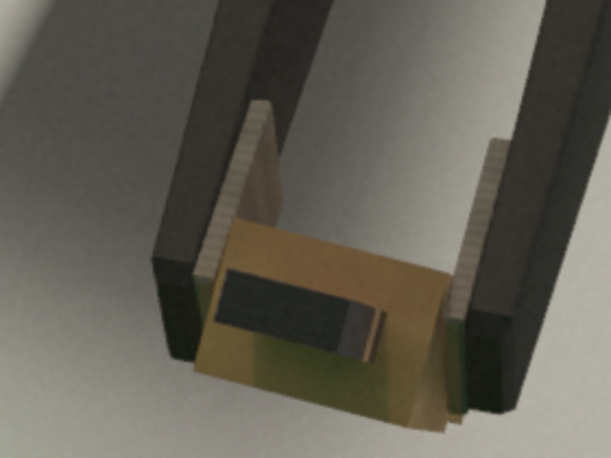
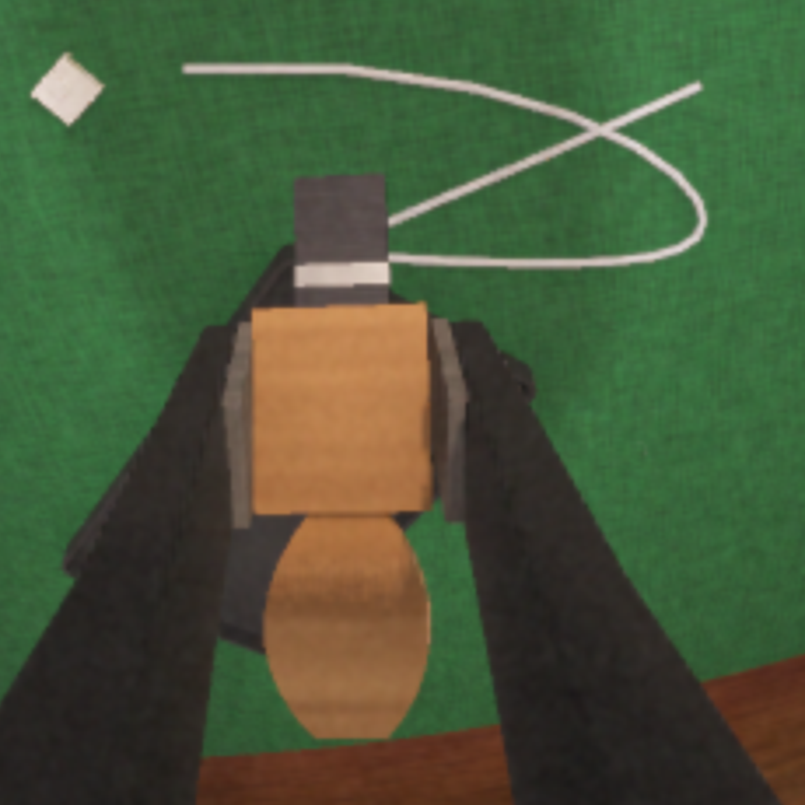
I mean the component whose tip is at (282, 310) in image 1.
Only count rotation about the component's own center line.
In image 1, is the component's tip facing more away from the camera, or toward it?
toward

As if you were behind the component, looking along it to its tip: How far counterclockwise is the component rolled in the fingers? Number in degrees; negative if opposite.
5
